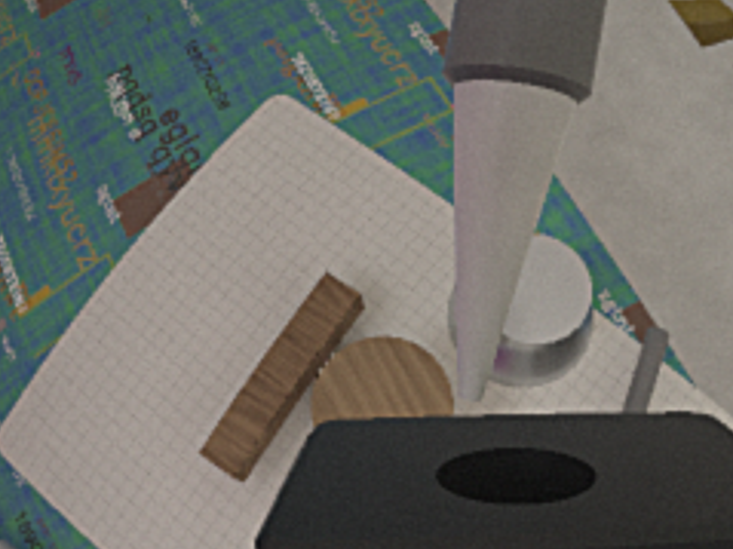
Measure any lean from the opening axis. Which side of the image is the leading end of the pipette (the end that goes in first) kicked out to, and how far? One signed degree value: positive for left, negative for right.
7°

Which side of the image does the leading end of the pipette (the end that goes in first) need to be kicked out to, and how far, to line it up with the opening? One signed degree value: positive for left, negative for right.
-7°

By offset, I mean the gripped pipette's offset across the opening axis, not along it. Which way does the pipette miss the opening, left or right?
left

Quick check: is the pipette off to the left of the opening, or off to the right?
It's off to the left.

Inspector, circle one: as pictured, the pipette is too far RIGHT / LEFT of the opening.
Left
